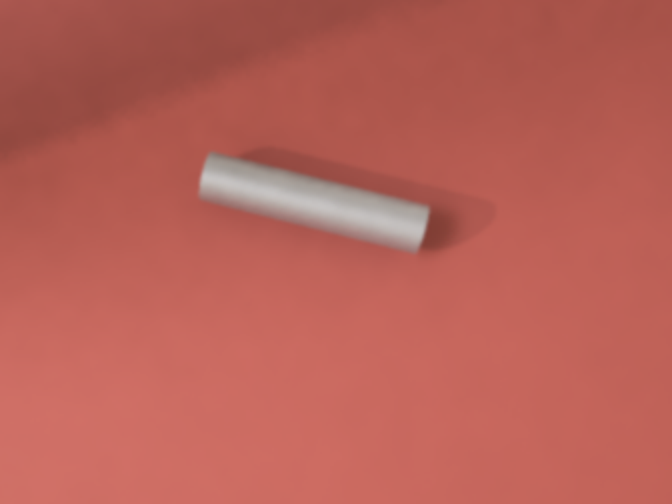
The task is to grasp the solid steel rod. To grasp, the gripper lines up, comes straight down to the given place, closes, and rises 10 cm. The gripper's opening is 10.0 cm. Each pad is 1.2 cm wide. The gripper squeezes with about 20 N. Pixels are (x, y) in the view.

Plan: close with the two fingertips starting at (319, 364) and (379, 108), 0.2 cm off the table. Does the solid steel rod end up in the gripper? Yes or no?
Yes
